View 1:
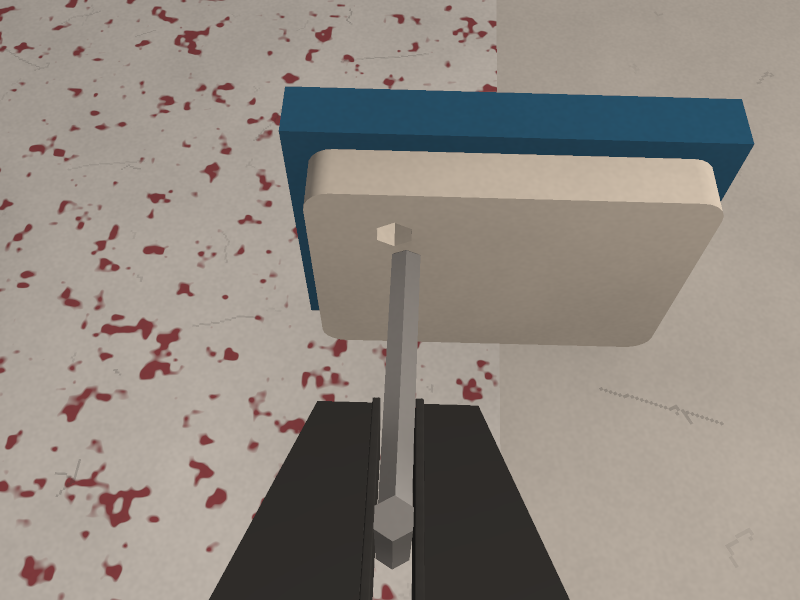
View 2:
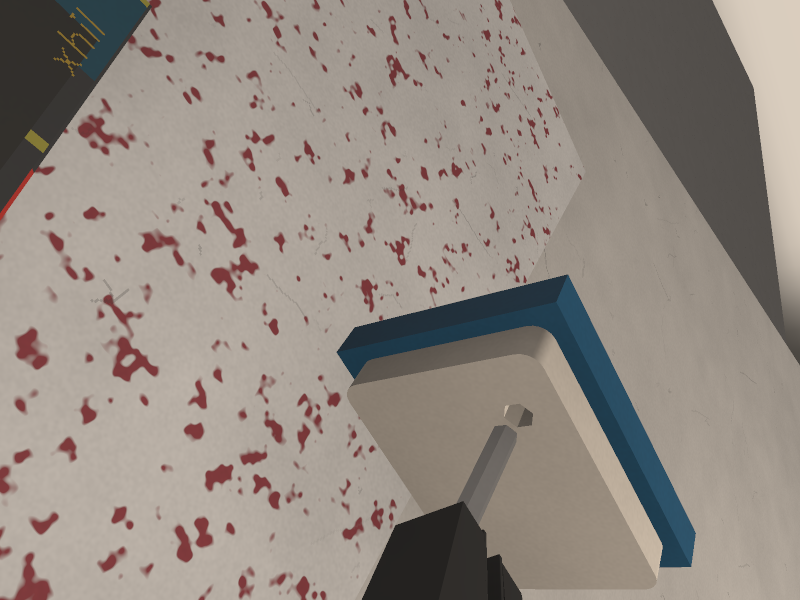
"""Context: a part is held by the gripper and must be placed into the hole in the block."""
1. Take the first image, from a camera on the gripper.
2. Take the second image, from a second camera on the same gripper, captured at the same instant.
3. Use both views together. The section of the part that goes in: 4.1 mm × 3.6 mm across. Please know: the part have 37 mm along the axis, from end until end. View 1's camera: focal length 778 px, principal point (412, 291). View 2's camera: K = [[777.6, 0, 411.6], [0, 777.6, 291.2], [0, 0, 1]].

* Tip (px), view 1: (406, 257)
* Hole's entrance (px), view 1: (394, 234)
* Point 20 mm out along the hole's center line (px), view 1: (388, 381)
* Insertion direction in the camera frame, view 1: [0.02, -0.86, 0.52]
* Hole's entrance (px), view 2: (518, 415)
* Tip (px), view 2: (505, 433)
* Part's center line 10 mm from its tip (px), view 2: (483, 481)
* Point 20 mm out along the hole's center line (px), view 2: (476, 518)
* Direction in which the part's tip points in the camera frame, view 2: [0.41, -0.55, 0.73]
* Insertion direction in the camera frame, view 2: [0.38, -0.56, 0.74]
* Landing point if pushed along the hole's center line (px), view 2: (509, 425)
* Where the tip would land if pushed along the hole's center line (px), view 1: (406, 245)

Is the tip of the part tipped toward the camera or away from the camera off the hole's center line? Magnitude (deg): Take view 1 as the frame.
2° toward

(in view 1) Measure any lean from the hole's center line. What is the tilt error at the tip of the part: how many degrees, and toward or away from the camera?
2° toward the camera

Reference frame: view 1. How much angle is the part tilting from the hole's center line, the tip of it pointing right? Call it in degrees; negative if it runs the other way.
1

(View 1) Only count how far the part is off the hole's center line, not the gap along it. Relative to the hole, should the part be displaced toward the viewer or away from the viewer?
Toward the viewer

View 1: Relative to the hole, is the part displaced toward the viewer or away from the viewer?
Away from the viewer

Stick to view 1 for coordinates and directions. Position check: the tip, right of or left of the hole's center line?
Right

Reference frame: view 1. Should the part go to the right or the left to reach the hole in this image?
The left

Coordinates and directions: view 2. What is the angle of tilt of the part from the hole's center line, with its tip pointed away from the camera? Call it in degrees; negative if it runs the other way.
-1

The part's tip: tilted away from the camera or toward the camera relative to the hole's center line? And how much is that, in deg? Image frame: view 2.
1° toward
